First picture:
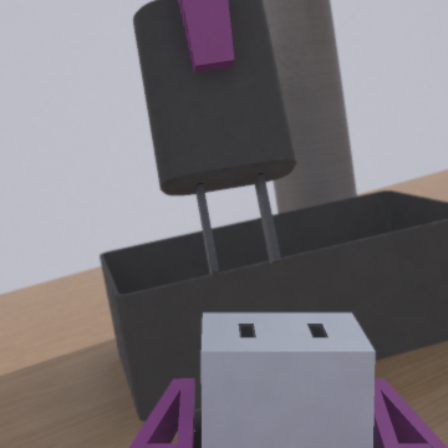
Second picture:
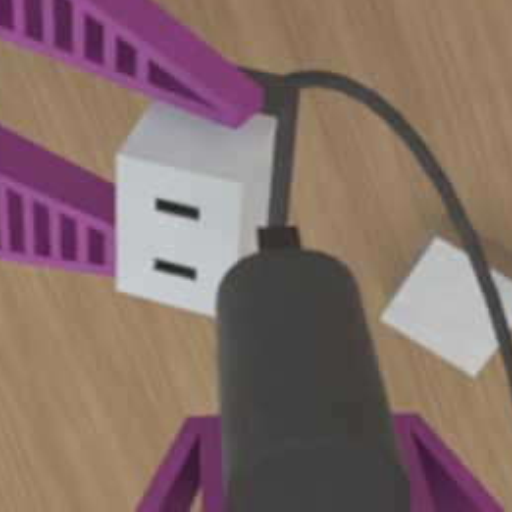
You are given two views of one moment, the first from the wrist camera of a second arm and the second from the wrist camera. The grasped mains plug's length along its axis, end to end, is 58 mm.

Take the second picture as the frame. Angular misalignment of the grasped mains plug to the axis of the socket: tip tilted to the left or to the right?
Left
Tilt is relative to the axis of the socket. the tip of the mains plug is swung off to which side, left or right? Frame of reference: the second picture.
left
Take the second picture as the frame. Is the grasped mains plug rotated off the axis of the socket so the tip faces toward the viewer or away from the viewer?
Away
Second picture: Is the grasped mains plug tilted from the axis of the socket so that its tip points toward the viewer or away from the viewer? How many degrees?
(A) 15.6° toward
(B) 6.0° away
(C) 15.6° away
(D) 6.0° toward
C
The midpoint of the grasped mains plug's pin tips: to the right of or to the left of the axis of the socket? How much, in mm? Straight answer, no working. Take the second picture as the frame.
15.9 mm right
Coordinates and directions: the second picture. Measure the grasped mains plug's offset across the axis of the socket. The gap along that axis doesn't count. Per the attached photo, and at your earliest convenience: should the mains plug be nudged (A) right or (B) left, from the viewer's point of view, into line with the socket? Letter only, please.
B
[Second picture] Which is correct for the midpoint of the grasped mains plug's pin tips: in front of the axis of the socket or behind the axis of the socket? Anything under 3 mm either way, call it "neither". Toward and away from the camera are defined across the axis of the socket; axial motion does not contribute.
In front
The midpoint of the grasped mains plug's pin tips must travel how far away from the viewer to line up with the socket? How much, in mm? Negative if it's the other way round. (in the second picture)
10.9
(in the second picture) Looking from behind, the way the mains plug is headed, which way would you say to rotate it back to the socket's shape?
Clockwise.
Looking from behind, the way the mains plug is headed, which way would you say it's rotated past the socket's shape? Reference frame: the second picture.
Counterclockwise.
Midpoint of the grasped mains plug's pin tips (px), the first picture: [245, 268]
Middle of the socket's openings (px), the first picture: [282, 330]
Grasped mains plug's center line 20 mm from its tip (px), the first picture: [227, 174]
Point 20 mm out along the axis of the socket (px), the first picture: [283, 220]
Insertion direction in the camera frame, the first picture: [0.00, 1.00, 0.09]
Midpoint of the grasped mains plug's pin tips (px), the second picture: [276, 265]
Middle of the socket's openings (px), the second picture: [176, 239]
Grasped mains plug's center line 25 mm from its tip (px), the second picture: [290, 366]
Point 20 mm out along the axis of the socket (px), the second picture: [131, 321]
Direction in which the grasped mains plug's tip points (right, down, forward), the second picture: [0.01, -0.35, 0.93]
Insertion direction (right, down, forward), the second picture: [0.34, -0.47, 0.81]
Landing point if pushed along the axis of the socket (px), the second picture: [287, 239]
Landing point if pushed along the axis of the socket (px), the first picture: [245, 300]
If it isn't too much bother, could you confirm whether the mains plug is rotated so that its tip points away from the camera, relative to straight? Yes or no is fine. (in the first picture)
No
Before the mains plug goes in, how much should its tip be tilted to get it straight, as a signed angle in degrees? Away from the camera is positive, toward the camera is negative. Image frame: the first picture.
+18.4°
